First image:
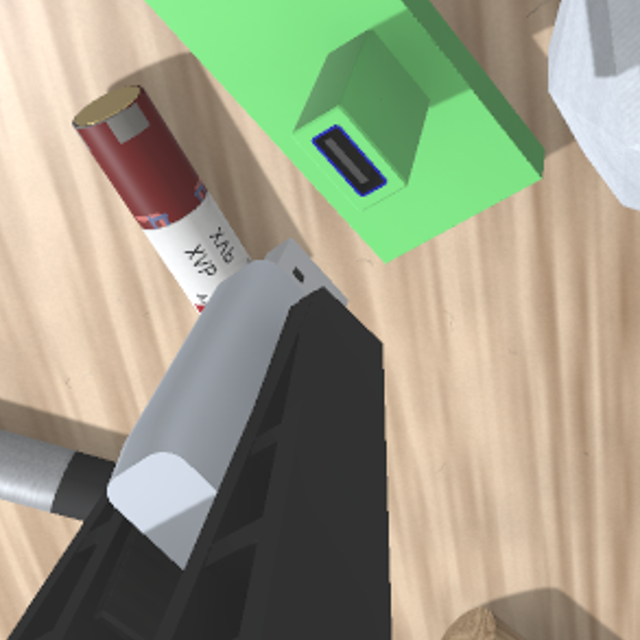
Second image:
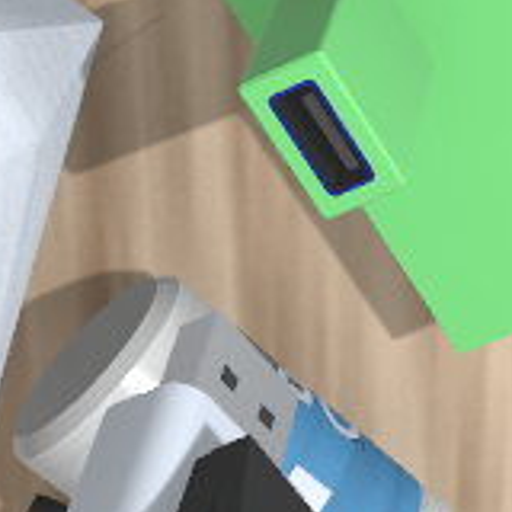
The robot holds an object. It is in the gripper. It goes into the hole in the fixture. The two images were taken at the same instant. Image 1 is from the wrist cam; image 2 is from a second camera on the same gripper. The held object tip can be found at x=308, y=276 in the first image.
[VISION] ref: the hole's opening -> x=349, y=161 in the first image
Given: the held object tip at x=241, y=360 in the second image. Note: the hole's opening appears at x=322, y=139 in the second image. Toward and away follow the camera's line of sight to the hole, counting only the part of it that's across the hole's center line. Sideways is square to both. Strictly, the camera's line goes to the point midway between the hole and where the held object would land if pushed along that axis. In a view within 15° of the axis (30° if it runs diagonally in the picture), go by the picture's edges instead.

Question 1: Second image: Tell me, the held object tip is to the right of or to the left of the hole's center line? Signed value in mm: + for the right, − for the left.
0

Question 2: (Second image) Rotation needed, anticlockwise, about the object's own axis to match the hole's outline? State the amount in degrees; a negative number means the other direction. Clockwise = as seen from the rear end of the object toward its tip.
-2

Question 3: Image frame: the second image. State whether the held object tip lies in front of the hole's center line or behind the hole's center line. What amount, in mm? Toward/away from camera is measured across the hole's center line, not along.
behind, 4 mm

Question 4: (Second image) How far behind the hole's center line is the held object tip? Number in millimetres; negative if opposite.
4

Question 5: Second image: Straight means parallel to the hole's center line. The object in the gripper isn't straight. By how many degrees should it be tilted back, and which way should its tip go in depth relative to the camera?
8°, tip away from the camera

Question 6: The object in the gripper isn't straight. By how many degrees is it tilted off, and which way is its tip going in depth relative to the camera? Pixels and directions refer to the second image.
8°, tip toward the camera
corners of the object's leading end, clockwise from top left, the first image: x=266, y=253, x=291, y=236, x=349, y=300, x=324, y=316
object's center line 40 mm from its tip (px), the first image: x=222, y=464
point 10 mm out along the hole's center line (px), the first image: x=337, y=195
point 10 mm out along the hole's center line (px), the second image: x=305, y=187
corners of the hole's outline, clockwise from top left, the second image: x=270, y=100, x=311, y=82, x=372, y=176, x=332, y=193
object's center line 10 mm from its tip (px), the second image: x=215, y=442
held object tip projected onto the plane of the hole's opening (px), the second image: x=308, y=166
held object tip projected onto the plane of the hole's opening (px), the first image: x=356, y=143
